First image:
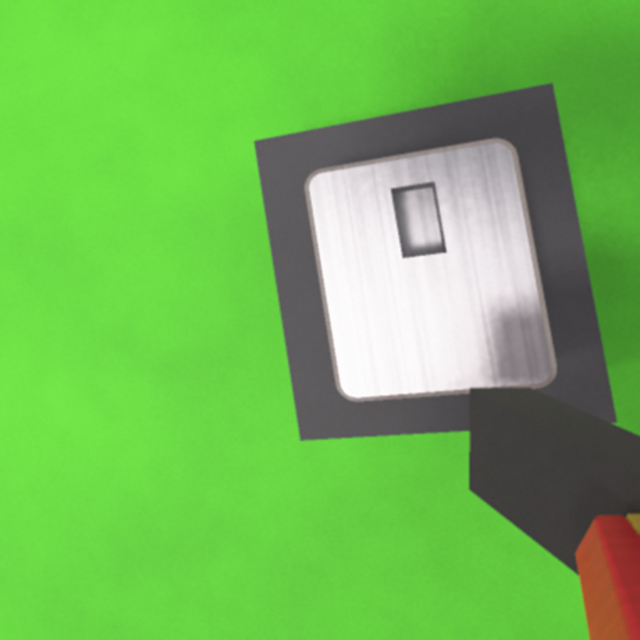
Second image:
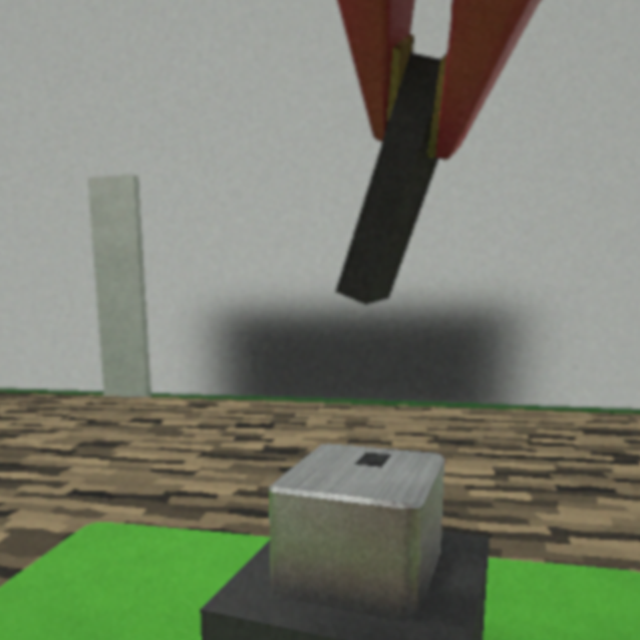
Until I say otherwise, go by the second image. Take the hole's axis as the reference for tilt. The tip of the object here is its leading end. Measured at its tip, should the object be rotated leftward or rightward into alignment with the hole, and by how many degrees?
Rightward, 18°
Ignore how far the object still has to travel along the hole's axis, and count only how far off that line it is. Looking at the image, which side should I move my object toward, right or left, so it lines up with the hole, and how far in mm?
Right, 3 mm
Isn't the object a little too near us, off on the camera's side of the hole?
Yes
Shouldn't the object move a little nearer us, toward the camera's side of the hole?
No
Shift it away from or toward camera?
Away
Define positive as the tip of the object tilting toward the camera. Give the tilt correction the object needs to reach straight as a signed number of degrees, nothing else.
12
